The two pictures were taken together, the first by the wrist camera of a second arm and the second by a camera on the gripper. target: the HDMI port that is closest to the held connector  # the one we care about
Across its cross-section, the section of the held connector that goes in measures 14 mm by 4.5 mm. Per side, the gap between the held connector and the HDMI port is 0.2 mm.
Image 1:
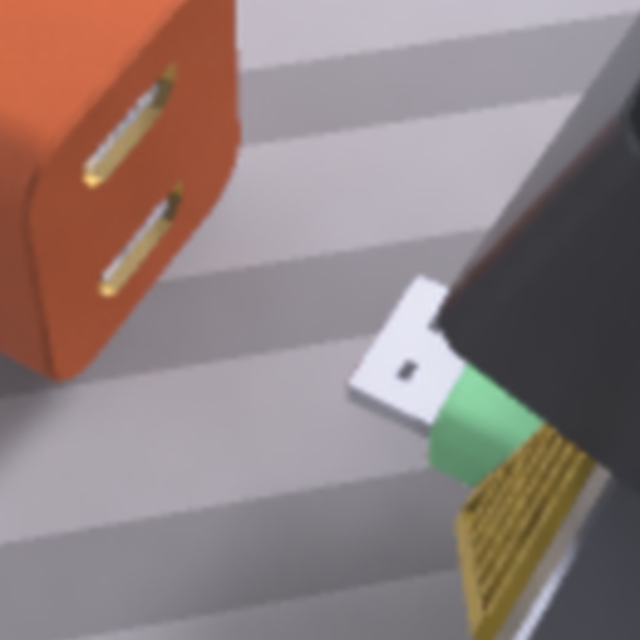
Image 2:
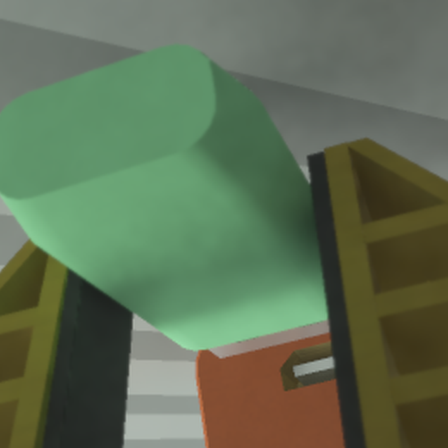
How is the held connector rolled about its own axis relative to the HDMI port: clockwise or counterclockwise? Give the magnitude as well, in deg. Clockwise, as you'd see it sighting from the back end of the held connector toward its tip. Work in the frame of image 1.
1 degree clockwise

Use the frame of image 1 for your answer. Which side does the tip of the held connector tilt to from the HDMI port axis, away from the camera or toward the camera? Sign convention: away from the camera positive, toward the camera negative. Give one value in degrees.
-1

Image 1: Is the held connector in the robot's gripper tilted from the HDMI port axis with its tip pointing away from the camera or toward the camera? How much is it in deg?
1 degree toward

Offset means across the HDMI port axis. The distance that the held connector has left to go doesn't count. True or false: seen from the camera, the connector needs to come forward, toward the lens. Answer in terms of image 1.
False

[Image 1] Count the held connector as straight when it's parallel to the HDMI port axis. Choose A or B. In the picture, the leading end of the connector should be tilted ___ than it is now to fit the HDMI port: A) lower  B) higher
B

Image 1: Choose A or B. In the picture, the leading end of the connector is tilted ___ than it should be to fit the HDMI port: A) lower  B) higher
A
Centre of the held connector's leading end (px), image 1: (380, 341)
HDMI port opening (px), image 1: (143, 242)
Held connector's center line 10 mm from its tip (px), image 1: (476, 386)
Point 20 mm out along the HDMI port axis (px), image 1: (315, 330)
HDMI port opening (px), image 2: (335, 359)
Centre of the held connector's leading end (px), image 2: (285, 320)
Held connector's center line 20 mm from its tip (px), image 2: (213, 244)
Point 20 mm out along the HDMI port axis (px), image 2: (297, 310)
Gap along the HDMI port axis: 26.9 mm
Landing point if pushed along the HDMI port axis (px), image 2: (339, 385)
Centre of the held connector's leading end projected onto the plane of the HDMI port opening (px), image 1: (142, 221)
